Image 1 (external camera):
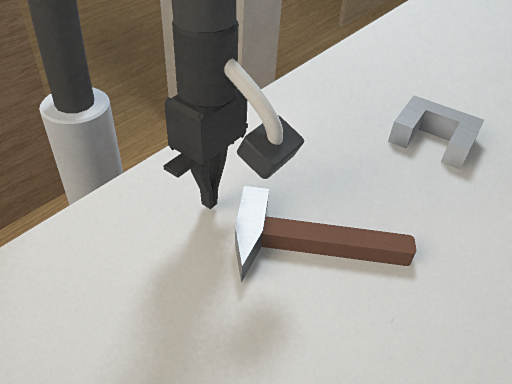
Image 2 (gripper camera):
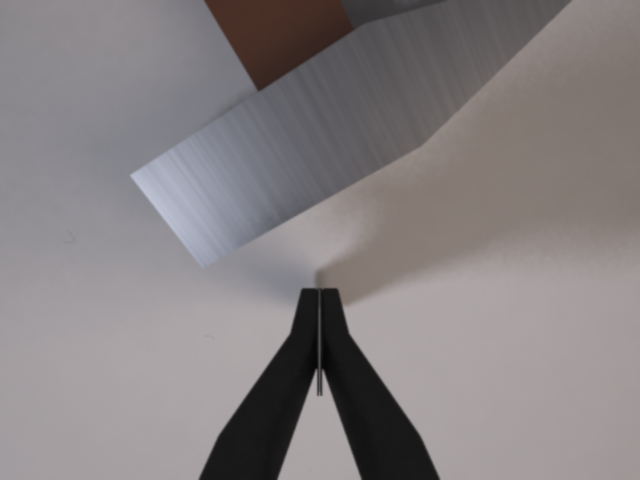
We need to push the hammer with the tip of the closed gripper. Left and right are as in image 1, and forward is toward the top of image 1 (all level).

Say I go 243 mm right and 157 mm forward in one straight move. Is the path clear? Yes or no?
No
